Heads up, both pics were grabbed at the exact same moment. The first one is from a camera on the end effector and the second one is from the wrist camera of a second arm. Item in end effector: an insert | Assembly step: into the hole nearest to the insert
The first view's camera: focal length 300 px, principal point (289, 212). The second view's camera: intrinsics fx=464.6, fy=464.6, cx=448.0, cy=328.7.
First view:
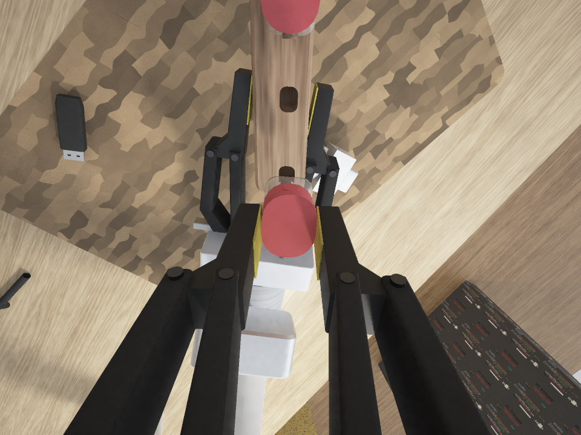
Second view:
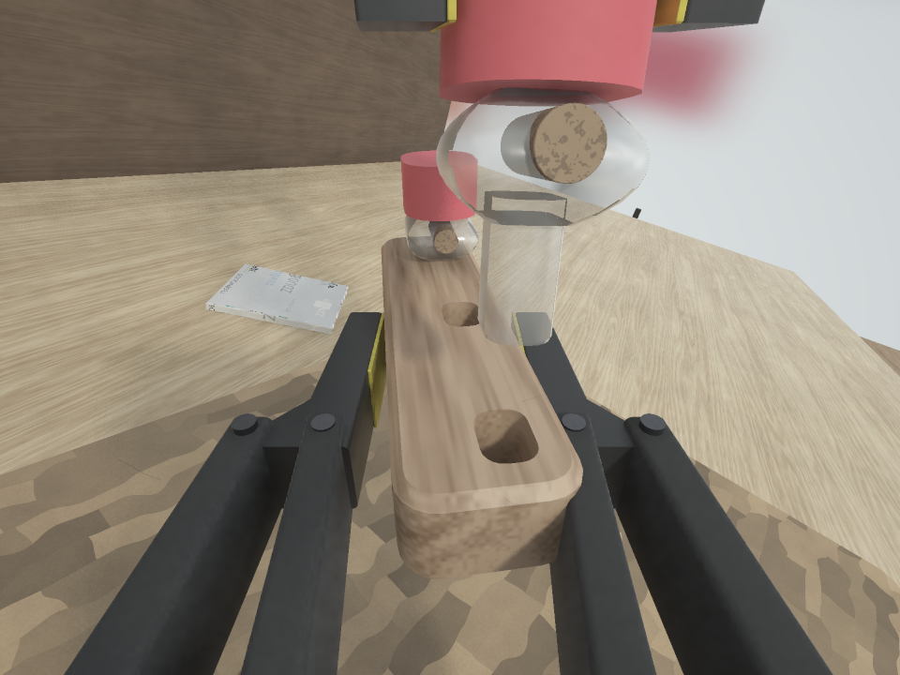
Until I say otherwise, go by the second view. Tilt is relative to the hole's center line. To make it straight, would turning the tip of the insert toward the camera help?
No

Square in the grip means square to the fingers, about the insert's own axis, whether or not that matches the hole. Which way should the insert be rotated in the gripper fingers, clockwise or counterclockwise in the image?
Counterclockwise

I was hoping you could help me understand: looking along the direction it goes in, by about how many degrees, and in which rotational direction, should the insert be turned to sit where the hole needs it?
3° counterclockwise

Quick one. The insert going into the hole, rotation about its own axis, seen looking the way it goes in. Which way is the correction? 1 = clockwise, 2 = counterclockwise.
2

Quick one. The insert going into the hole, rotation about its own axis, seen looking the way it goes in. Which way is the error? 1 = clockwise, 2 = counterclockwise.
1
